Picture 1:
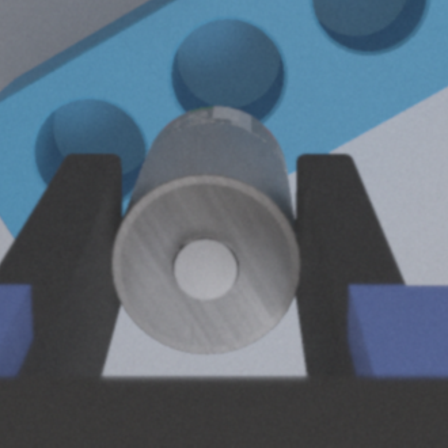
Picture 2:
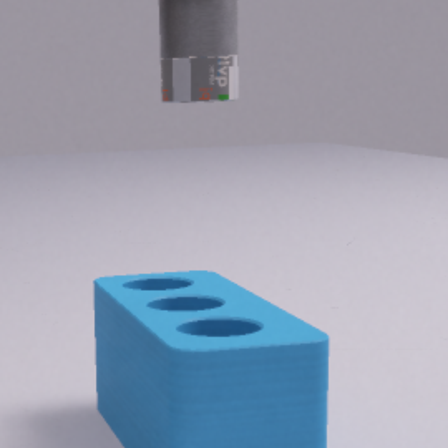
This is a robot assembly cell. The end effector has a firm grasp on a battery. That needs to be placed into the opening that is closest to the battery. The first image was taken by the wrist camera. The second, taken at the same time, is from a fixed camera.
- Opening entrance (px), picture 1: (227, 76)
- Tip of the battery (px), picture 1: (215, 176)
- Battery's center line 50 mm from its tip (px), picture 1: (205, 266)
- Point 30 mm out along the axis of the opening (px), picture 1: (226, 99)
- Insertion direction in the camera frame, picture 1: [0.00, -0.21, 0.98]
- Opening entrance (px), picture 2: (184, 302)
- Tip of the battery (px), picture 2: (199, 101)
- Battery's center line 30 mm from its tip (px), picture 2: (198, 8)
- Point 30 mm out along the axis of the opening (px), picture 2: (183, 218)
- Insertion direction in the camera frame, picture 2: [0.03, 0.97, 0.25]
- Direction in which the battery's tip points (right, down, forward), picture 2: [0.04, 0.97, 0.25]
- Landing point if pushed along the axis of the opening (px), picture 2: (201, 304)
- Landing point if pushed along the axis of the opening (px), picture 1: (221, 101)
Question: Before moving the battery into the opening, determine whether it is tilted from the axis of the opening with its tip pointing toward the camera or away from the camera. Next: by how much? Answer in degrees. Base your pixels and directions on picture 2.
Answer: 0°
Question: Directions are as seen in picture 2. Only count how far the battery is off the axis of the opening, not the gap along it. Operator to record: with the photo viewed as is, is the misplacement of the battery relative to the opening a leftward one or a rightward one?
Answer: Rightward
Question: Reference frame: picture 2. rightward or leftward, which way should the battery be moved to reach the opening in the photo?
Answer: leftward
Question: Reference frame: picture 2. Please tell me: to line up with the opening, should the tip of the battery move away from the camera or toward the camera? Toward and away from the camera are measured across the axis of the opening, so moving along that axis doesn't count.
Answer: Away
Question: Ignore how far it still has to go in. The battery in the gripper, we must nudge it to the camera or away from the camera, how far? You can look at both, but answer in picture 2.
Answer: Away from the camera, 3.0 mm.
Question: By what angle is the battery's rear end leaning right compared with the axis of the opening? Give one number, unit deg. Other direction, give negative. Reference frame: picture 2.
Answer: -1
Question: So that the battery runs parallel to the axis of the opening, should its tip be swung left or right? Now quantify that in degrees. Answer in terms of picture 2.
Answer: Left, 1°
